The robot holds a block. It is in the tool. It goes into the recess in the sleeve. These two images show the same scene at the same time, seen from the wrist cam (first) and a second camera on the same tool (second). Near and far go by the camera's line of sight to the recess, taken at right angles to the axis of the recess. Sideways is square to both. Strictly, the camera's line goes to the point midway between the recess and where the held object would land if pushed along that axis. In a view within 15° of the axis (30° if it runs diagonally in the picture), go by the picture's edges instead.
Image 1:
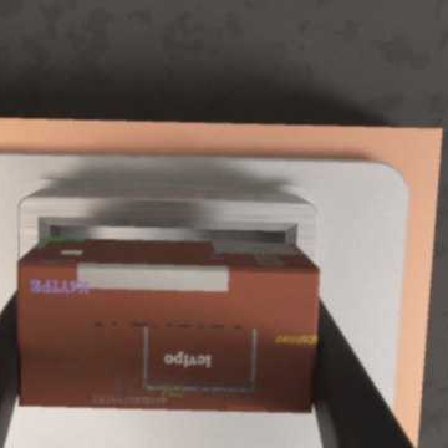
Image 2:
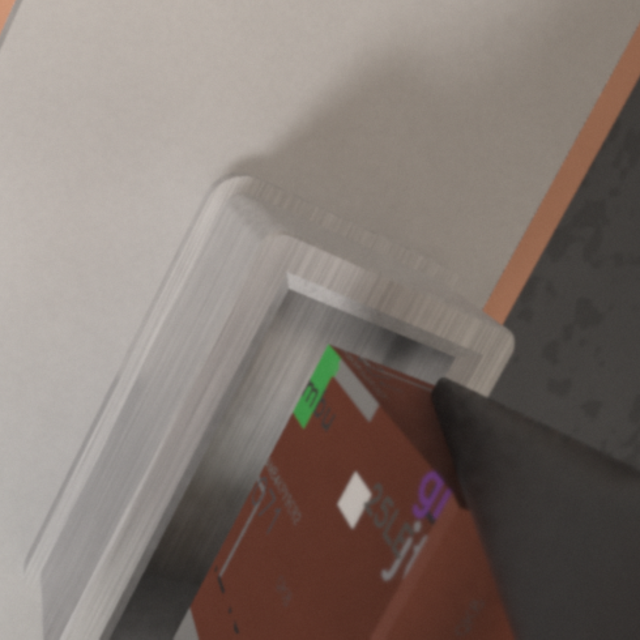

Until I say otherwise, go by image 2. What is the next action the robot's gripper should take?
It's lined up and straight, so slide it straight in.
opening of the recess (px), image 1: (166, 289)
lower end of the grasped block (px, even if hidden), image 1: (167, 301)
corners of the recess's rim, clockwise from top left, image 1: (48, 226), (287, 232), (281, 350), (48, 344)
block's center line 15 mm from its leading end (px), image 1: (167, 319)
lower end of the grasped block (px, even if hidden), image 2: (317, 562)
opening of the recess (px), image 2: (290, 504)
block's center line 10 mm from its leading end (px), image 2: (349, 625)
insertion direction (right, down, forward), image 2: [-0.35, -0.31, 0.88]
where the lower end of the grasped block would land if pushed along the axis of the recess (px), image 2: (289, 507)
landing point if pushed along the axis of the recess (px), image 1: (168, 289)
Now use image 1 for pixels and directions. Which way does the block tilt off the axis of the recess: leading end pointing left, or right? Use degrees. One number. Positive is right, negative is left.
0
